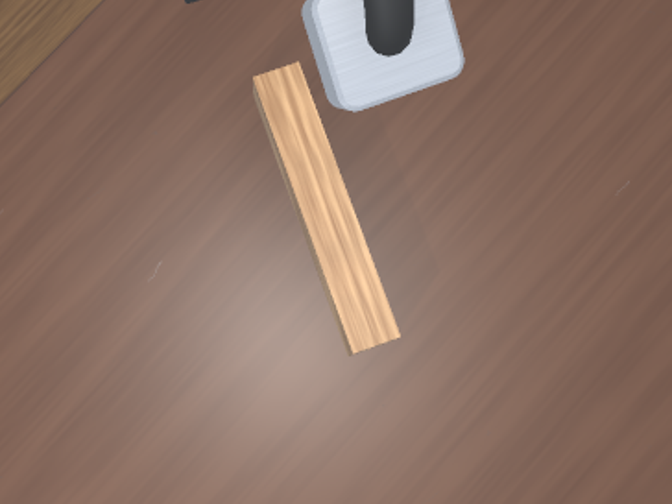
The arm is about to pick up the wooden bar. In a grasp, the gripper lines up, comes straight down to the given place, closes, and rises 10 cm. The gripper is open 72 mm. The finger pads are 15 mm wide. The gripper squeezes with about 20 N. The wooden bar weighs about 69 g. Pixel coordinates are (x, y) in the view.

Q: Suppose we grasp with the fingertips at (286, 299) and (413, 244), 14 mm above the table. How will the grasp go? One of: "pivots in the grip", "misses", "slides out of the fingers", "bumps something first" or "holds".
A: holds
